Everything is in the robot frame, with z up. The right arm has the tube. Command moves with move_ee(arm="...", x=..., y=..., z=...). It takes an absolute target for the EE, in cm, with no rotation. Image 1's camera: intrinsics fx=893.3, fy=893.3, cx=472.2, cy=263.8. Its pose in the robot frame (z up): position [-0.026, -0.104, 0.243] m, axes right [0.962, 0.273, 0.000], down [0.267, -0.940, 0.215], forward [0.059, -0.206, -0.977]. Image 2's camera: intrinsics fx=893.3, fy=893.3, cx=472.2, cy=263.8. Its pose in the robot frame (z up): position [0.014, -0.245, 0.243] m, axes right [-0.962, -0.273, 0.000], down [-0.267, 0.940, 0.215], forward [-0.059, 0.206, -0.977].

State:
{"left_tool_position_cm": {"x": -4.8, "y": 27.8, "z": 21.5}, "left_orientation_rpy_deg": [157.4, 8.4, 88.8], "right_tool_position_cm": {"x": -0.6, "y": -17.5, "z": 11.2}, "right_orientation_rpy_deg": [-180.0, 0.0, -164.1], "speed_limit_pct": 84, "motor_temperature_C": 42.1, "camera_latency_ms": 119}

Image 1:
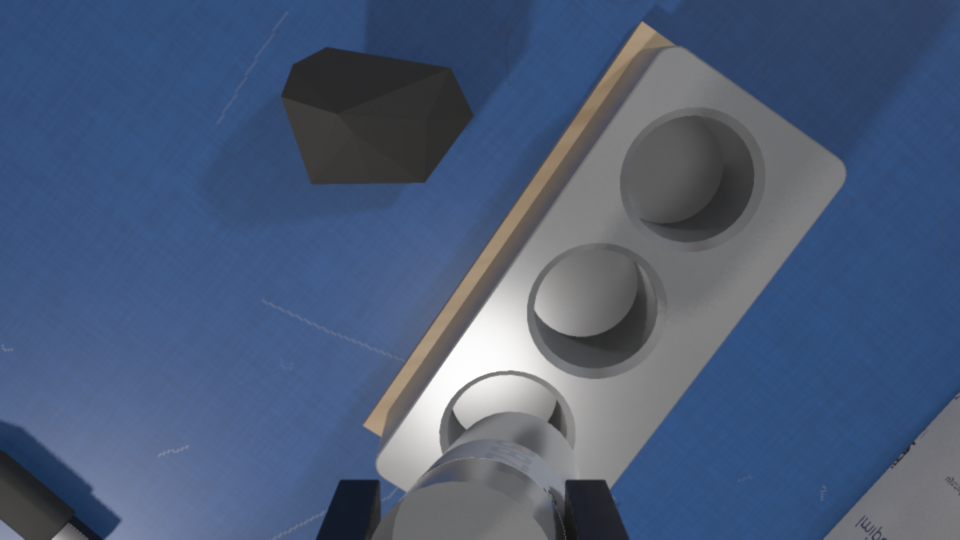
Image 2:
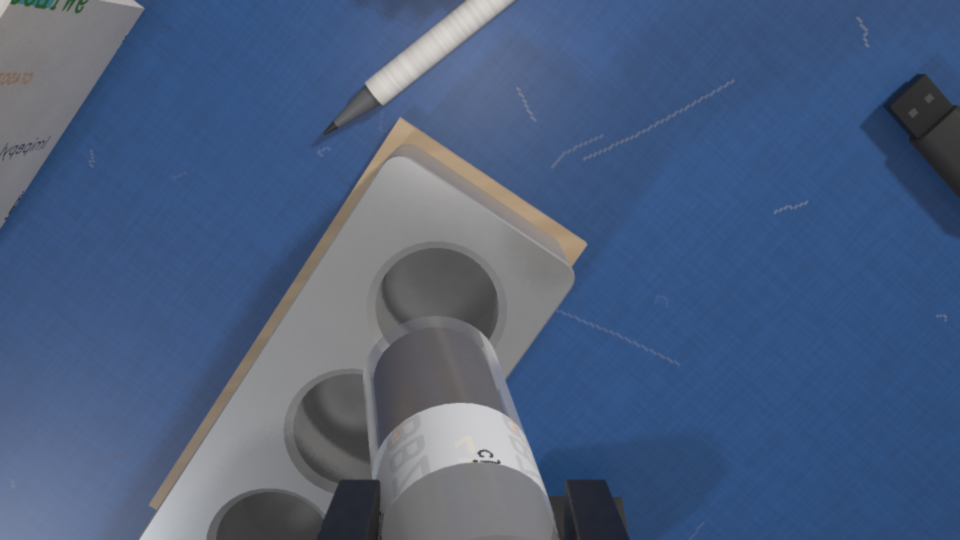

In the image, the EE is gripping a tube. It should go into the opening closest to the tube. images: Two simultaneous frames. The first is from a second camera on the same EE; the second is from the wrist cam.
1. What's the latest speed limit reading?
84%
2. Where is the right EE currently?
{"x": -0.6, "y": -17.5, "z": 11.2}
